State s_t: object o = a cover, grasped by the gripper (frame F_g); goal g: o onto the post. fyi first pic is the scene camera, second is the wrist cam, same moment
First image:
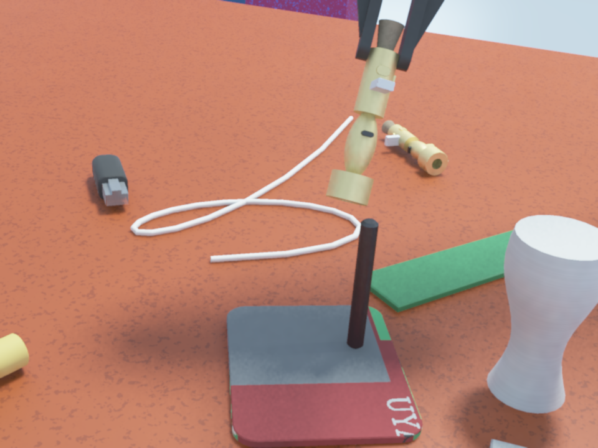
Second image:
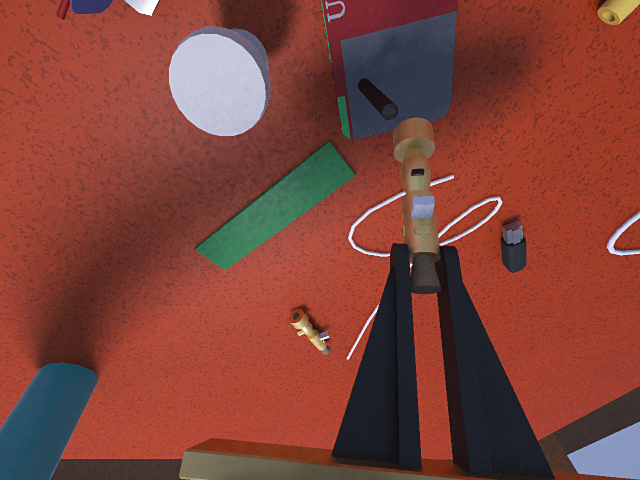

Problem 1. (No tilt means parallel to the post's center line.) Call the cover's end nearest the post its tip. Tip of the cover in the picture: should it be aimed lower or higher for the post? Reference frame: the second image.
lower
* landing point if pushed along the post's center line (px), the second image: [409, 129]
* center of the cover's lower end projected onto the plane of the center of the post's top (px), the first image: [345, 210]
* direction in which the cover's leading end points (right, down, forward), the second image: [0.07, -0.90, 0.43]
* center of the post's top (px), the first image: [370, 220]
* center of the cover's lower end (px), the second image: [412, 132]
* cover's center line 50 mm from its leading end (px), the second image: [420, 240]
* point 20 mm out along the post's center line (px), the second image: [406, 128]
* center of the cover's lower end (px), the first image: [346, 201]
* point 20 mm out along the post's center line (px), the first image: [376, 170]

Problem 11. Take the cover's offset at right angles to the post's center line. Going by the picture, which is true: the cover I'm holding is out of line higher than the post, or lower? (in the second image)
lower

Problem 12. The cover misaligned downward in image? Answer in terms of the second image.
Yes

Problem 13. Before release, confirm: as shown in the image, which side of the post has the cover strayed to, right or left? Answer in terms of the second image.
Right

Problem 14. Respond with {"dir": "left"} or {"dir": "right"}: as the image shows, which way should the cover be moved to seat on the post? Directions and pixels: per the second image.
{"dir": "left"}
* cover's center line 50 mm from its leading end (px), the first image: [379, 70]
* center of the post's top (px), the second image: [390, 112]
